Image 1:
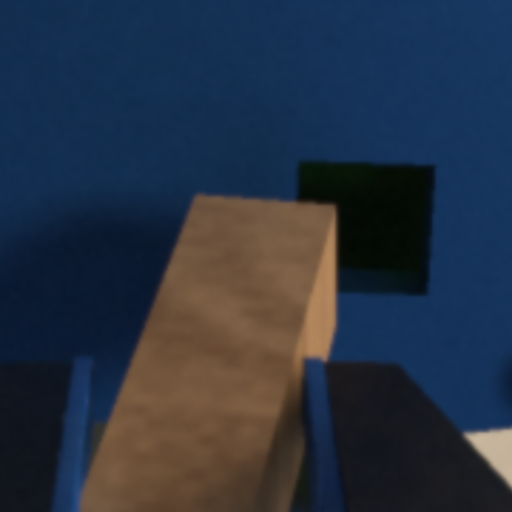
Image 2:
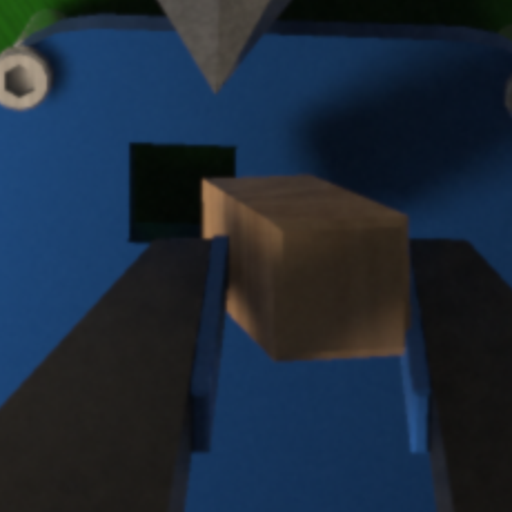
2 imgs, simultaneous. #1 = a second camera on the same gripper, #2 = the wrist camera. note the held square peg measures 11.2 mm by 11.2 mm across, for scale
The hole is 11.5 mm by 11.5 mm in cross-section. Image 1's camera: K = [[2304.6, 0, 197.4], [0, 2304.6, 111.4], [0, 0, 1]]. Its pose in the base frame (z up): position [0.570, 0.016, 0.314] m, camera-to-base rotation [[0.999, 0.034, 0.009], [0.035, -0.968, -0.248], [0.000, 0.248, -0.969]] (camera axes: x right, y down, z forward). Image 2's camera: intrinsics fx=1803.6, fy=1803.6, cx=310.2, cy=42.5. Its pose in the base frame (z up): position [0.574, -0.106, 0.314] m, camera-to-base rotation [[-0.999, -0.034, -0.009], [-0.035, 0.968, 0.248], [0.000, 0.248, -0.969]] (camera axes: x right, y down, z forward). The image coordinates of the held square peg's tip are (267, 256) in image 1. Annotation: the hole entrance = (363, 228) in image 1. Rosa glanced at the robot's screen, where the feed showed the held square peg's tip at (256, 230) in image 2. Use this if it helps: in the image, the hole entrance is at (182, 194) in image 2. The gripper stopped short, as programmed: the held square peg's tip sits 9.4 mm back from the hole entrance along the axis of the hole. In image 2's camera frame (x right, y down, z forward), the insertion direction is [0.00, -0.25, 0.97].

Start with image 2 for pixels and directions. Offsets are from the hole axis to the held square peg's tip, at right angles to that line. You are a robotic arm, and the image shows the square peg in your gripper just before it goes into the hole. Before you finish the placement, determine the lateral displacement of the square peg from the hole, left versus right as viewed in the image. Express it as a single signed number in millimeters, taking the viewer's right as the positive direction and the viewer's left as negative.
+8.3 mm
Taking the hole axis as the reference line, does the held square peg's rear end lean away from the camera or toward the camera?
toward
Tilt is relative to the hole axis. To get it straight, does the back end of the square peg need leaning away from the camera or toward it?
Away from the camera
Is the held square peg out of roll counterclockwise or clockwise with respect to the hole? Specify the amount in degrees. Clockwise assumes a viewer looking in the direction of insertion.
counterclockwise, 2°
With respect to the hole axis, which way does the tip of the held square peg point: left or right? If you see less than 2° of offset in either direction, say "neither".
left
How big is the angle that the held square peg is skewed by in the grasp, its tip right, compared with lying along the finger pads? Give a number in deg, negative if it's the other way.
-11
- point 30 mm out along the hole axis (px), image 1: (392, 353)
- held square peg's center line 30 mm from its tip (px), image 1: (196, 482)
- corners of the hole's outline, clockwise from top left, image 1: (298, 160), (436, 165), (427, 295), (292, 291)
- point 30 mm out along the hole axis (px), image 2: (159, 301)
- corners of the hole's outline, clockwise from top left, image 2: (129, 142), (236, 145), (234, 246), (128, 243)
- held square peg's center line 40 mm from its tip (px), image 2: (335, 283)
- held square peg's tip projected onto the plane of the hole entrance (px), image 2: (259, 200)
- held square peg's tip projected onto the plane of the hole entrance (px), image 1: (264, 221)
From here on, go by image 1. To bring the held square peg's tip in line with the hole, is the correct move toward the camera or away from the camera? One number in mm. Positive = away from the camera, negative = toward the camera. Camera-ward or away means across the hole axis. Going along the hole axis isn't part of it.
2.0
